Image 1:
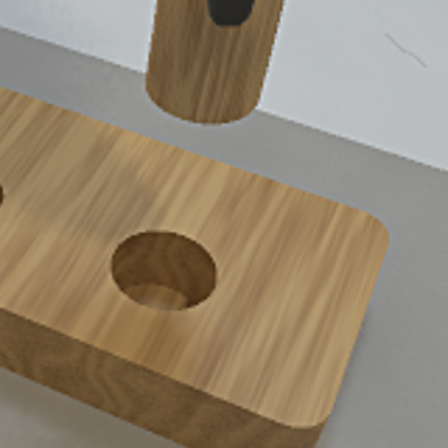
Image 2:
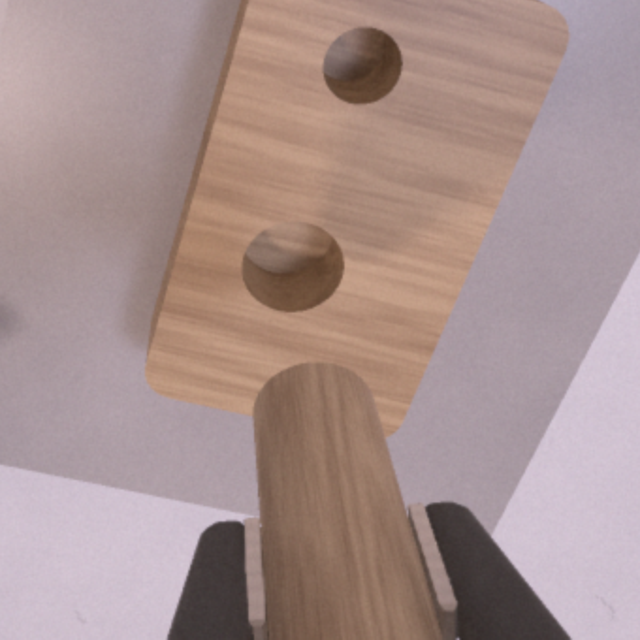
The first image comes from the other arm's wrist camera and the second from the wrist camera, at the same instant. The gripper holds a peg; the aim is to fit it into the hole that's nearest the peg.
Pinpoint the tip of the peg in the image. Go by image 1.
(202, 86)

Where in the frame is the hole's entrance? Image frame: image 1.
(163, 269)

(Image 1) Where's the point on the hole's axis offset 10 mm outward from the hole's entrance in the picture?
(171, 231)

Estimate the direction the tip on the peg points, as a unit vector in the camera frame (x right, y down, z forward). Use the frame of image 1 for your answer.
[-0.04, 0.70, 0.72]

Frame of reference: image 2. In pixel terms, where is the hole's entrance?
(292, 267)

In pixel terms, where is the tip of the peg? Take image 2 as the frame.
(314, 413)

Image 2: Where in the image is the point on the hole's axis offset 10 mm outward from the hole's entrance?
(297, 294)

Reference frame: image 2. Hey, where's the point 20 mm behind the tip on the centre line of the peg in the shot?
(332, 520)

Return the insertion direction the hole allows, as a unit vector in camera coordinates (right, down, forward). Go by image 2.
[-0.01, -0.39, 0.92]

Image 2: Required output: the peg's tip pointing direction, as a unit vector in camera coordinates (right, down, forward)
[-0.01, -0.39, 0.92]

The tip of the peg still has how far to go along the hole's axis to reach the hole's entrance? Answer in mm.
42.6 mm

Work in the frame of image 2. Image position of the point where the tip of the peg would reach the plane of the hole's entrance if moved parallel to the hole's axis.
(288, 269)

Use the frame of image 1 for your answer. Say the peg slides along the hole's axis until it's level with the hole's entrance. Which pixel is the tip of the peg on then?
(165, 272)

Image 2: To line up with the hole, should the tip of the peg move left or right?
Right
